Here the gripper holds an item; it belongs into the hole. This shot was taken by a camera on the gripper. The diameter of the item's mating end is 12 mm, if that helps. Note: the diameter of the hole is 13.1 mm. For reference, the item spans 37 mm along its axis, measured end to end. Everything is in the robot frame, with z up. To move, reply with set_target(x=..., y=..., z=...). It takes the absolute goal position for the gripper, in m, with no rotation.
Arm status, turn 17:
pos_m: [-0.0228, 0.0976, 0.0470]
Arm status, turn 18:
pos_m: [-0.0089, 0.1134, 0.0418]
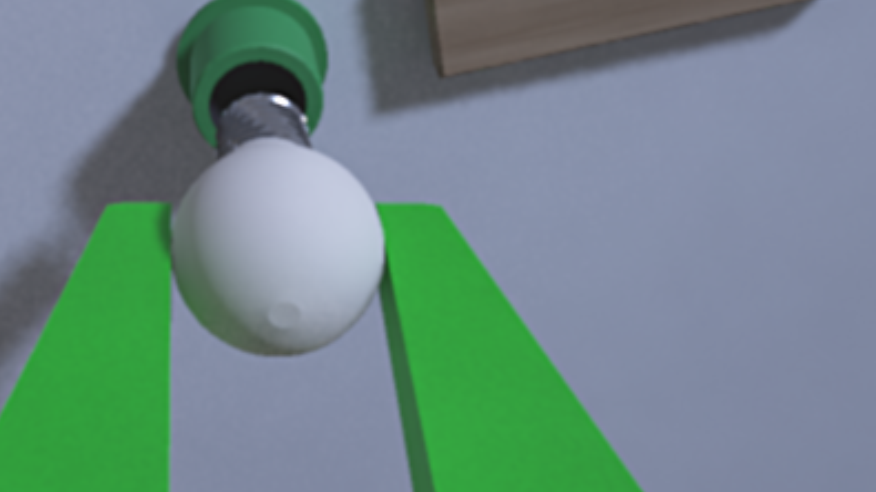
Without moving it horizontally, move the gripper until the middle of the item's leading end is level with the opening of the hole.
set_target(x=-0.0089, y=0.1134, z=0.0345)

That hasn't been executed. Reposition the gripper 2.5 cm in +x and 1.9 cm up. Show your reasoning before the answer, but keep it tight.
Now at [-0.0089, 0.1134, 0.0418]
Move by [0.0250, 0.0000, 0.0190]
x: -0.0089 + 0.0250 = 0.0161
y: 0.1134 + 0.0000 = 0.1134
z: 0.0418 + 0.0190 = 0.0608
Final answer: set_target(x=0.0161, y=0.1134, z=0.0608)

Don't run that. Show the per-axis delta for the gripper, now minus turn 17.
[0.0139, 0.0158, -0.0052]
